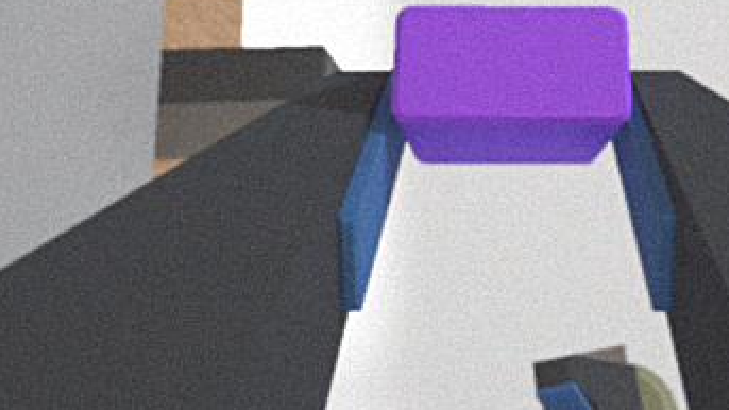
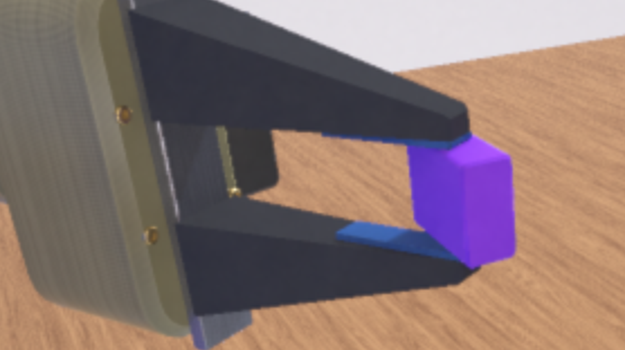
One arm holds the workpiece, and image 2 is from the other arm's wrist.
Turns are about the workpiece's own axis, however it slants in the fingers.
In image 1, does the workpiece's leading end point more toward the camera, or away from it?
Away
